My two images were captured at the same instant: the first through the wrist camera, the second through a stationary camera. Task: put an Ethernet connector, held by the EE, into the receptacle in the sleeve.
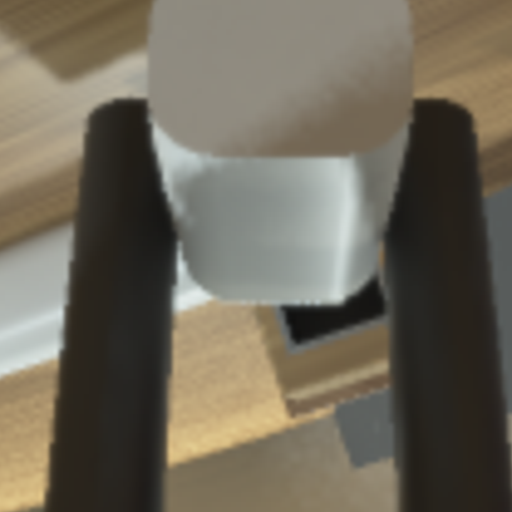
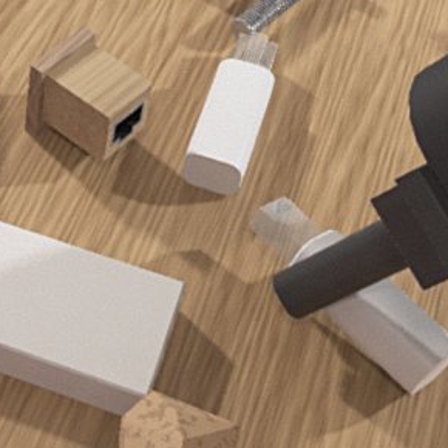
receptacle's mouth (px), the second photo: [127, 123]
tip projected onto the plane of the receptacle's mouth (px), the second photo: [132, 119]
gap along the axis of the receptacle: 44.8 mm

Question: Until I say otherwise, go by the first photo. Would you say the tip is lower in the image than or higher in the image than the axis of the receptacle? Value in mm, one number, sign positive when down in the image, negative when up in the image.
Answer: 0.7
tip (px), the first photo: [280, 268]
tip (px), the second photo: [266, 210]

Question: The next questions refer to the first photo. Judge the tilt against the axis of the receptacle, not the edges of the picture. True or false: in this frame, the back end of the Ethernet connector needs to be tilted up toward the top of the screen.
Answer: False

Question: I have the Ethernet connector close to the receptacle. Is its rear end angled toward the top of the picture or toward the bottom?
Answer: Top
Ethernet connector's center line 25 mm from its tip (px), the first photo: [280, 195]
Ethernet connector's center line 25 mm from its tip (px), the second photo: [339, 279]
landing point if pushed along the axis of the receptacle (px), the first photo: [317, 308]

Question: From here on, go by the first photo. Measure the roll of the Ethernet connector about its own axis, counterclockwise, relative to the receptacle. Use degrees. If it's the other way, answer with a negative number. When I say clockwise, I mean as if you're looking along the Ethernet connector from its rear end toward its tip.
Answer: -18
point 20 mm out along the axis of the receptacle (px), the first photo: [320, 286]

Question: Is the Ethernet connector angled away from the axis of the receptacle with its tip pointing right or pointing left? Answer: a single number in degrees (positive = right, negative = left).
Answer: -6

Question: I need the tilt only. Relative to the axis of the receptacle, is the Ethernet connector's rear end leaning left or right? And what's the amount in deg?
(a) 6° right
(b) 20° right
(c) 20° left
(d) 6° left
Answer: a
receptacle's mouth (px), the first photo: [332, 302]
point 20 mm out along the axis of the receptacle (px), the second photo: [185, 162]

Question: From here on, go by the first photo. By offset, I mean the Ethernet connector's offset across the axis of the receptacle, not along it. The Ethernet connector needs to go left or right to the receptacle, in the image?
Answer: Right

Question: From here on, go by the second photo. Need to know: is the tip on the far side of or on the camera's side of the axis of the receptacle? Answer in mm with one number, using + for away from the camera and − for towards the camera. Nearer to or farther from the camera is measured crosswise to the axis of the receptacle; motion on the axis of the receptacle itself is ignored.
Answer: 1.1

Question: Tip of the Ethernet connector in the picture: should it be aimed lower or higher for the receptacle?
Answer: lower

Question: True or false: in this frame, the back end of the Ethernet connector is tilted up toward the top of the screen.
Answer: False
